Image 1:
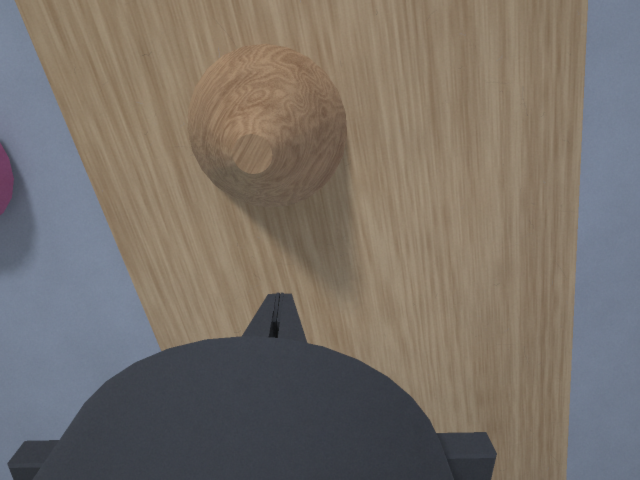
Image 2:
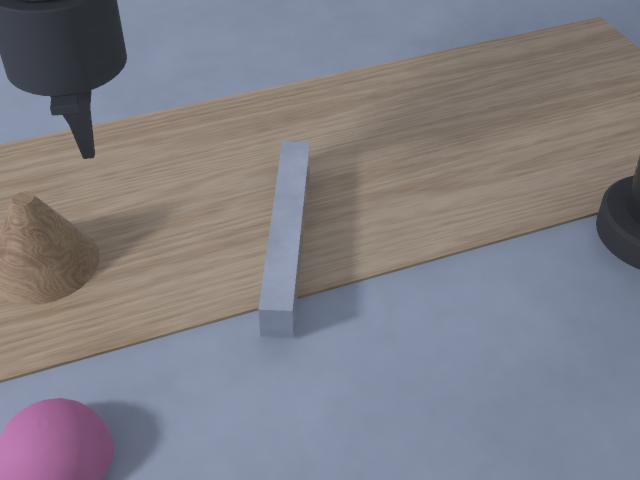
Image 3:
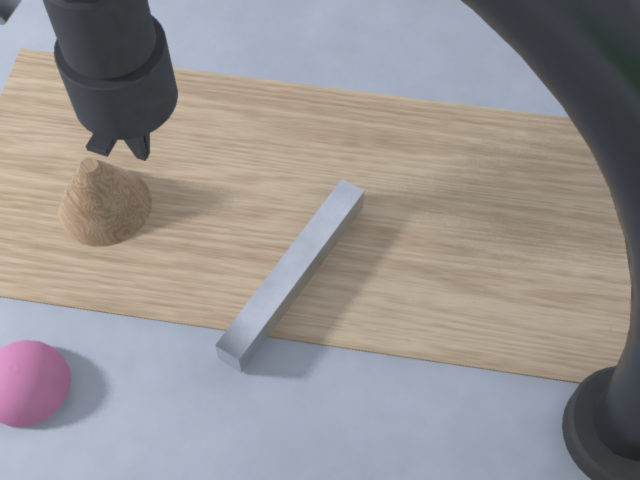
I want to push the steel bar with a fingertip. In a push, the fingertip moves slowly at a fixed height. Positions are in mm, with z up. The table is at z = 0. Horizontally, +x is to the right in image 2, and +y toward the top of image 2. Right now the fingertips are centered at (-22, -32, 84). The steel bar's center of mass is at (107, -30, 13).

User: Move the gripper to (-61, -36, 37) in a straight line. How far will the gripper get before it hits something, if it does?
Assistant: About 50 mm
